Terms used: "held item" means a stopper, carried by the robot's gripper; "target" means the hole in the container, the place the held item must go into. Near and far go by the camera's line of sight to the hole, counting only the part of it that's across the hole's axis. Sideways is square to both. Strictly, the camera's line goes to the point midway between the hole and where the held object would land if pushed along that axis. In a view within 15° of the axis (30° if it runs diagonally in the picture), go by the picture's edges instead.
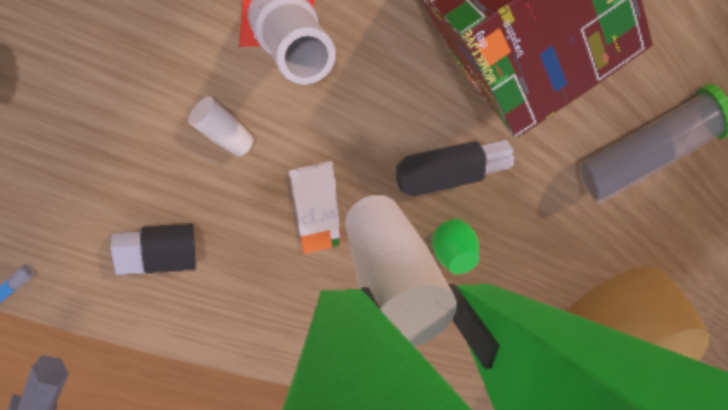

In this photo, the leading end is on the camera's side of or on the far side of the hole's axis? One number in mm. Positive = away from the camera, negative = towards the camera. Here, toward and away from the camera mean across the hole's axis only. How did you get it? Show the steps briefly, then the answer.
Leading end at (372, 218), hole at (306, 57)
Gap along the axis ≈ 81.7 mm
Pushed straight in, it lands at (286, 55)
Its miss has a component of 12.3 px towards the camera
Scale that way ≈ 3.11 px/mm
Offset = 12.3 / 3.11 = 4.0 mm
Answer: -4.0
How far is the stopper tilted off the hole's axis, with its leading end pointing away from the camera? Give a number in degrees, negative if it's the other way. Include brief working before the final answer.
Leading end at (372, 218)
20 mm back along its center line: (406, 296)
If it were straight, that would be at (408, 294)
The difference has a component of 0.9 px away from the camera
At about 4.25 px/mm, that's 0.9 / 4.25 = 0.2 mm
Its back end leans asin(0.2 / 20) = 1° that way, so its leading end points towards the camera
Answer: -1
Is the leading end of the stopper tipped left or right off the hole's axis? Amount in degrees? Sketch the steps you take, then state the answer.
Leading end at (372, 218)
20 mm back along its center line: (406, 296)
If it were straight, that would be at (408, 294)
The difference has a component of 3.1 px left
At about 6.45 px/mm, that's 3.1 / 6.45 = 0.5 mm
Its back end leans asin(0.5 / 20) = 1° that way, so its leading end points right
Answer: 1 degree right
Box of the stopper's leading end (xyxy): [345, 195, 398, 240]
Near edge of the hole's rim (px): (295, 39)
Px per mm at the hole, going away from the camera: 3.1
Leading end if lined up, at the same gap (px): (403, 219)
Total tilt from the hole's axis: 2 degrees
